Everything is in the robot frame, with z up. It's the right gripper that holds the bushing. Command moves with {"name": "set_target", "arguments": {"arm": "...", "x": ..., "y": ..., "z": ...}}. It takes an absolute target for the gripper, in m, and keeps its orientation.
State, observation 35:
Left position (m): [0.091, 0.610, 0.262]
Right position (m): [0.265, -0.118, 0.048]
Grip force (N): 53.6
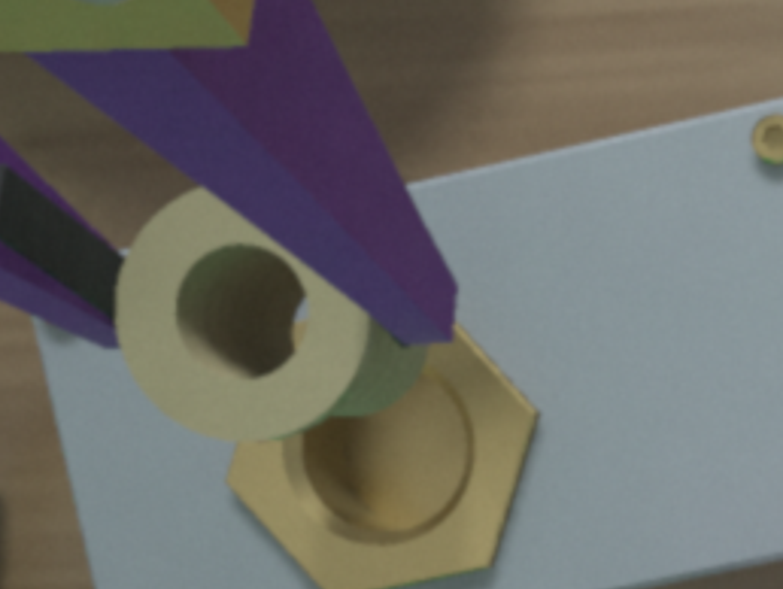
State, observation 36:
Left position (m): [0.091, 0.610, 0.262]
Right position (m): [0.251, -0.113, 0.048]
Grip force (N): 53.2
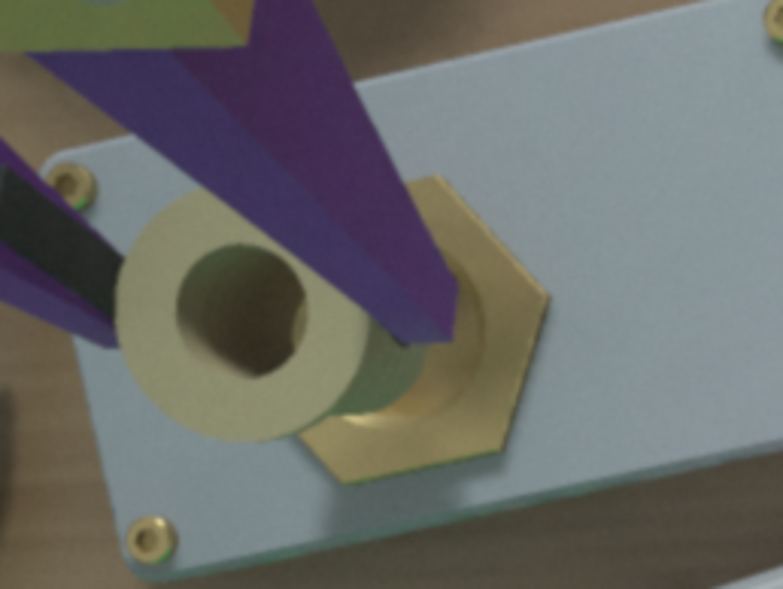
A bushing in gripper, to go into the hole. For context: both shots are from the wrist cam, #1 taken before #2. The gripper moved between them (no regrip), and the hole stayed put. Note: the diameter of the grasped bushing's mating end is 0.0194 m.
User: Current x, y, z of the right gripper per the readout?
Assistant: [0.251, -0.113, 0.048]
